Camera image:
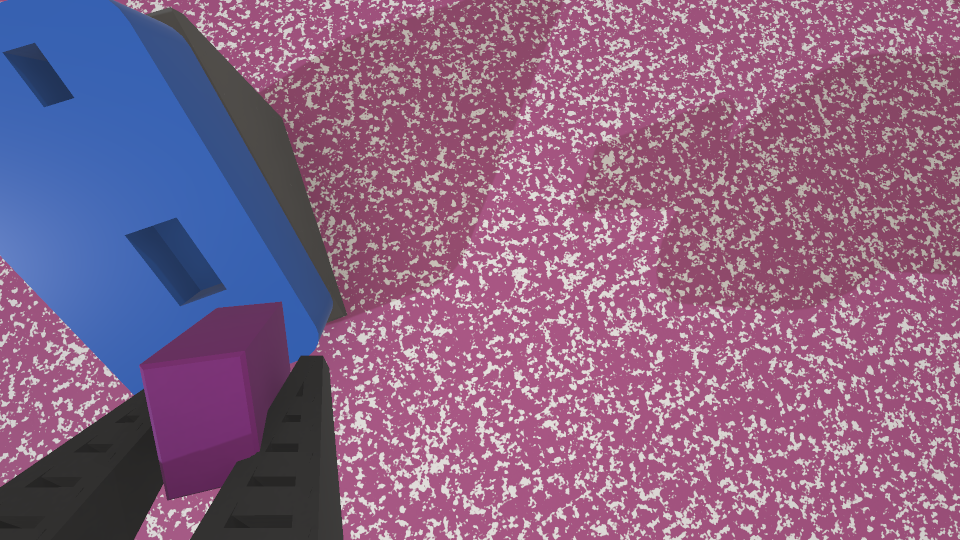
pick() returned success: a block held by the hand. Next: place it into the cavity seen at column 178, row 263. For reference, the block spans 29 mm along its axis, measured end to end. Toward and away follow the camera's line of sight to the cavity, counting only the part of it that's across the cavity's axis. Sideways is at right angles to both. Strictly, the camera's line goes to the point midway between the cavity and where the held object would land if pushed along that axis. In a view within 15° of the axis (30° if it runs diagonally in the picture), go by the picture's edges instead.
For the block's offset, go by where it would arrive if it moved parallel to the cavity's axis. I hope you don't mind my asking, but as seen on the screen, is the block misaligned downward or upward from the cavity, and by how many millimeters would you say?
Downward, 24.5 mm

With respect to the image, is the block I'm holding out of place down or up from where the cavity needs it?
down

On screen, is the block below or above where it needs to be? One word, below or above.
below

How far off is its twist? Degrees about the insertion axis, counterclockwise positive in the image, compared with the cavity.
-20

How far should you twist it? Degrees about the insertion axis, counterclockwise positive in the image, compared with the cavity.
+20

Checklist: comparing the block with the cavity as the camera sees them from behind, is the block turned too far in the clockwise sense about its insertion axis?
Yes

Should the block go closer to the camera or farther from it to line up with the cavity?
Farther

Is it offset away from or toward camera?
Toward

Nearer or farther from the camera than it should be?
nearer

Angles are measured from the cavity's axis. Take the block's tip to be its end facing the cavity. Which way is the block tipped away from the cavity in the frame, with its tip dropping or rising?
dropping

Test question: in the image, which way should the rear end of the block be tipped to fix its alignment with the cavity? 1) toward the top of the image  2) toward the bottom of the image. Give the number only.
2

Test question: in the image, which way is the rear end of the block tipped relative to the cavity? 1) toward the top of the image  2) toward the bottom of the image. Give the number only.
1

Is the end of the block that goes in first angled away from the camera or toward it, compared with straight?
away
